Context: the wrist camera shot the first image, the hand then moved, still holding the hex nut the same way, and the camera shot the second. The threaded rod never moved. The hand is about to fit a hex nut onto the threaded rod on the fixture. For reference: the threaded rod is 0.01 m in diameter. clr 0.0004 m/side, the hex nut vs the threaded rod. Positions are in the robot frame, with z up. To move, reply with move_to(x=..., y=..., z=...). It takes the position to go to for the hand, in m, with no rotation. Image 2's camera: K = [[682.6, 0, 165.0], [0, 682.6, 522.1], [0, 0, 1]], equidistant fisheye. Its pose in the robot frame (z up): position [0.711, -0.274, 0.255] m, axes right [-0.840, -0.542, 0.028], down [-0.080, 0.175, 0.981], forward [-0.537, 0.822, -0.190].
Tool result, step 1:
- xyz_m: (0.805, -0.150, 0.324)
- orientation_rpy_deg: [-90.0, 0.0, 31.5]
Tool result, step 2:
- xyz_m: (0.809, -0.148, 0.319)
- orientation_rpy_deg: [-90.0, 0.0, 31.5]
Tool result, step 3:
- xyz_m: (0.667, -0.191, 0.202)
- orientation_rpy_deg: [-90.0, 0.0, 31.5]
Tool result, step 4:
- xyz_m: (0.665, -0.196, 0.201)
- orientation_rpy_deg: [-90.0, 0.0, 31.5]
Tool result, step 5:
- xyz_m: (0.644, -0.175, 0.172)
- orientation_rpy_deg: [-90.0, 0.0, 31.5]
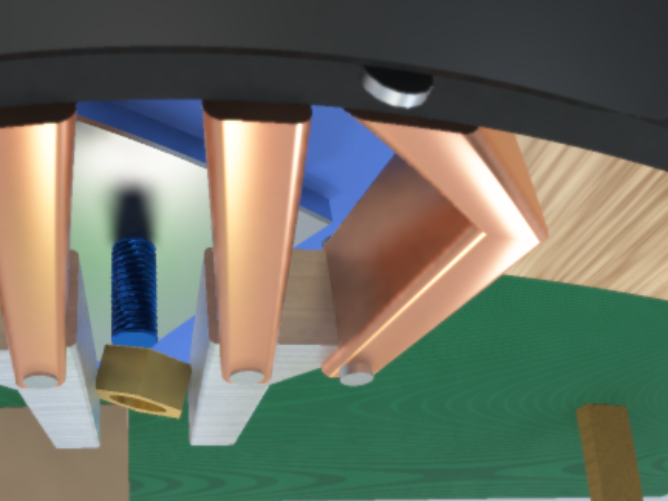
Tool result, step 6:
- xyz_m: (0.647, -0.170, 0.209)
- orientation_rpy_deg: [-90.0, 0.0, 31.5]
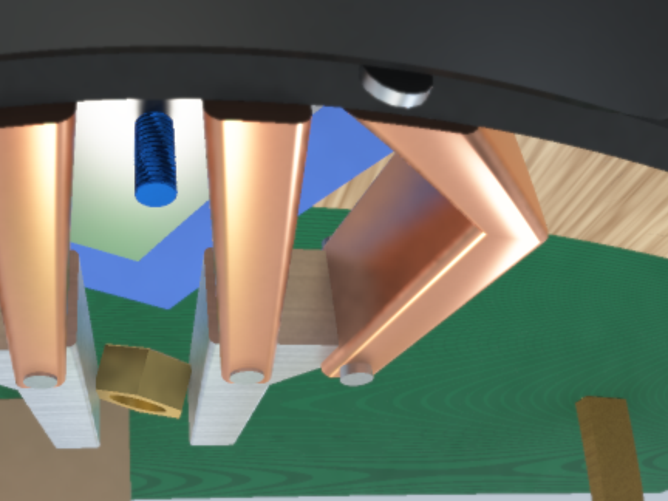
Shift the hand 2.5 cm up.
move_to(x=0.647, y=-0.170, z=0.234)

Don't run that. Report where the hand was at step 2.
(0.809, -0.148, 0.319)
